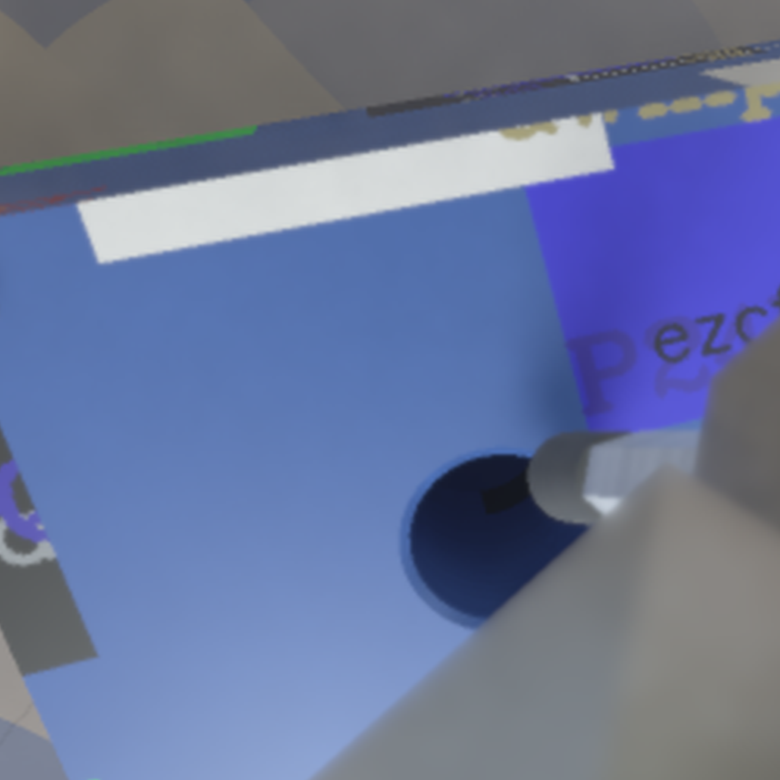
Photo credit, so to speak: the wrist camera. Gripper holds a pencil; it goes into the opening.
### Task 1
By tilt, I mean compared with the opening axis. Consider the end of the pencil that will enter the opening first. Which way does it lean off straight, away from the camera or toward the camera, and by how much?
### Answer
Away from the camera, 10.5°
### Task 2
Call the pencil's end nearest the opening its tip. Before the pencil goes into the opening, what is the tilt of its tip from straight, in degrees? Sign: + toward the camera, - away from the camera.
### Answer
-10.5°
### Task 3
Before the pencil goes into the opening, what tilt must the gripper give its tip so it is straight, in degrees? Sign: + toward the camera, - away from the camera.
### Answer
+10.5°
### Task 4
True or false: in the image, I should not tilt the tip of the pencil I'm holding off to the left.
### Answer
True
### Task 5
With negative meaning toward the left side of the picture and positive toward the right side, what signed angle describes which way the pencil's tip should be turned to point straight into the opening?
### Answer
+15.5°
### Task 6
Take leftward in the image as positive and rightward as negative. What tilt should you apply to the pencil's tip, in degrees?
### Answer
-15.5°
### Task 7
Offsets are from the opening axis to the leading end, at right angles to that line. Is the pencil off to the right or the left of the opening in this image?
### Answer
The right
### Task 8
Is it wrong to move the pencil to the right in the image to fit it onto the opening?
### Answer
Yes
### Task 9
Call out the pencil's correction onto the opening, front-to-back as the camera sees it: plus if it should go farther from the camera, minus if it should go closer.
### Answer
+5 mm
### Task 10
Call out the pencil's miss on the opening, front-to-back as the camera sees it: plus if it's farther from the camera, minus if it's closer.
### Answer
-5 mm
